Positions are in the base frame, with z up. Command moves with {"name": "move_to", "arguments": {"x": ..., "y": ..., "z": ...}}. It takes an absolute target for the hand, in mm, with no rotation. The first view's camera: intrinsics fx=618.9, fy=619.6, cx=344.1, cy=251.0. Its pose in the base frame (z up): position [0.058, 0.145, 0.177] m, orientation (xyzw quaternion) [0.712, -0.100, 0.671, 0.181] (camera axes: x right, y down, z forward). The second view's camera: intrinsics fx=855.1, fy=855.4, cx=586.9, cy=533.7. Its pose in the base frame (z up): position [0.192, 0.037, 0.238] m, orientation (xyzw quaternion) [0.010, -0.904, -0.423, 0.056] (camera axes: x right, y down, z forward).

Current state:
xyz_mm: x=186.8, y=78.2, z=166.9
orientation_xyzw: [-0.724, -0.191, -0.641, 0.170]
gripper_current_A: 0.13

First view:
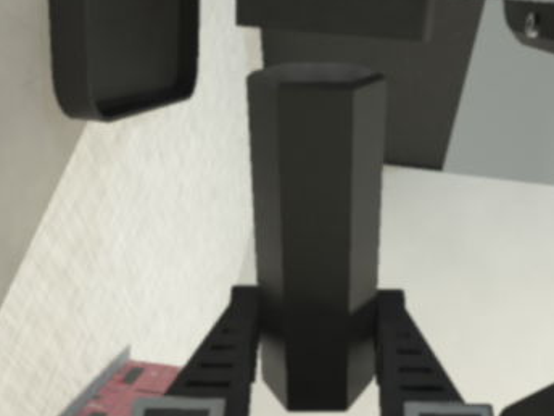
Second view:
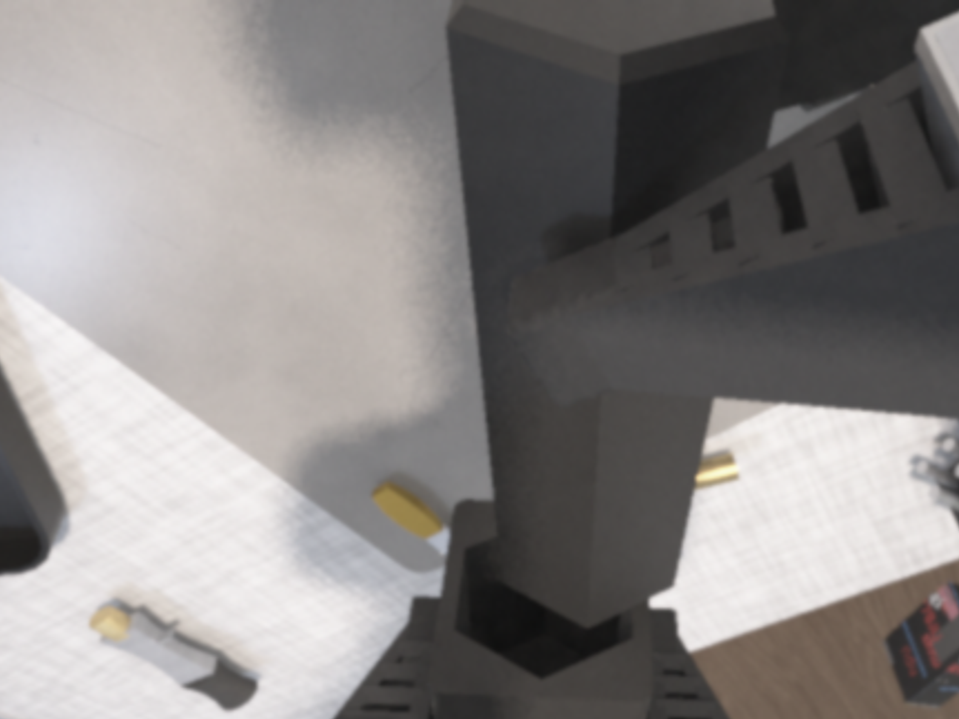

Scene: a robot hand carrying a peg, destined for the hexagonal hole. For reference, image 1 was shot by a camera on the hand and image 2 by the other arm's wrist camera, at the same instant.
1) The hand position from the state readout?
x=186.8, y=78.2, z=166.9
